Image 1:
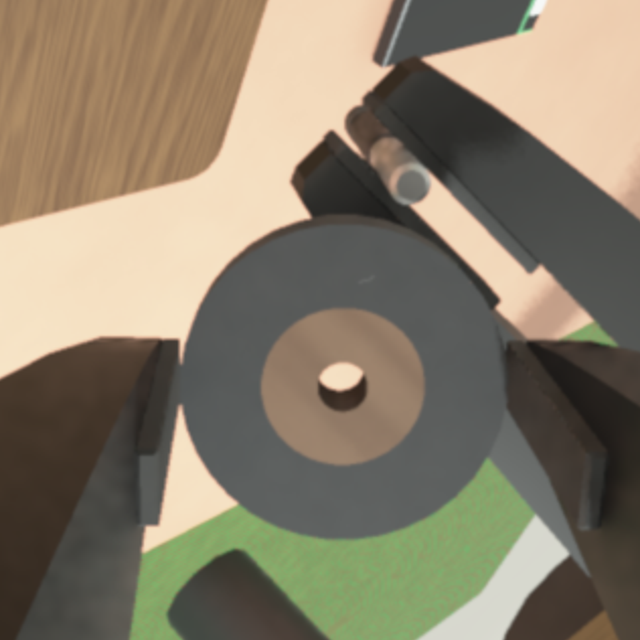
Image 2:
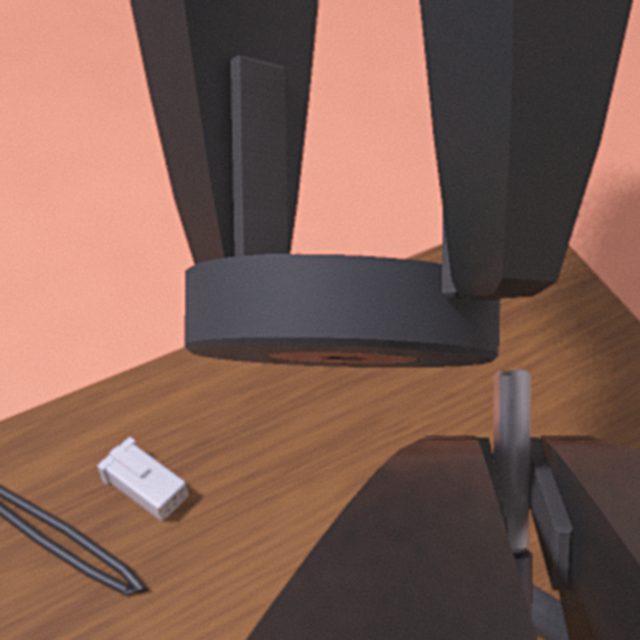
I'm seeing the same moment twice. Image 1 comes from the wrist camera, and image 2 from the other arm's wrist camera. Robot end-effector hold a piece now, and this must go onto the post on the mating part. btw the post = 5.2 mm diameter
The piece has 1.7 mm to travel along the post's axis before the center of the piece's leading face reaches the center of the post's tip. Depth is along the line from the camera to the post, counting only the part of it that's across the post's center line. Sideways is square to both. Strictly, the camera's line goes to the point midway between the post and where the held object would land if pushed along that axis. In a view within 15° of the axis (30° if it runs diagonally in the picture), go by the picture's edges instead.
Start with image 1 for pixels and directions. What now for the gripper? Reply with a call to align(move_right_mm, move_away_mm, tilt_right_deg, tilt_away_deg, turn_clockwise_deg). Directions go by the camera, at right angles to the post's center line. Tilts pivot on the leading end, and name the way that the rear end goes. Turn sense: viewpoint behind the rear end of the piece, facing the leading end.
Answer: align(17.0, -17.8, 0, 5, 0)
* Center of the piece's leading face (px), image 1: (339, 367)
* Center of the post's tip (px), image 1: (411, 185)
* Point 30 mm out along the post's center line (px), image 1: (452, 238)
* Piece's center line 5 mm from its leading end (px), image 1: (341, 377)
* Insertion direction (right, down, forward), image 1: [0.00, -0.31, 0.95]
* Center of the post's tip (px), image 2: (512, 370)
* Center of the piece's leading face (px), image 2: (343, 358)
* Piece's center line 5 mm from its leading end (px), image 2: (344, 319)
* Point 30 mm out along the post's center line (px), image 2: (514, 147)
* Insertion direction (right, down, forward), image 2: [0.00, 0.99, 0.10]
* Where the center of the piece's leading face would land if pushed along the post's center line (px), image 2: (344, 371)
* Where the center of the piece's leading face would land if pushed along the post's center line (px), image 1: (338, 362)

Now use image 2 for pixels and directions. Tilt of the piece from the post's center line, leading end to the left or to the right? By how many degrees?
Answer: 1.3 degrees left
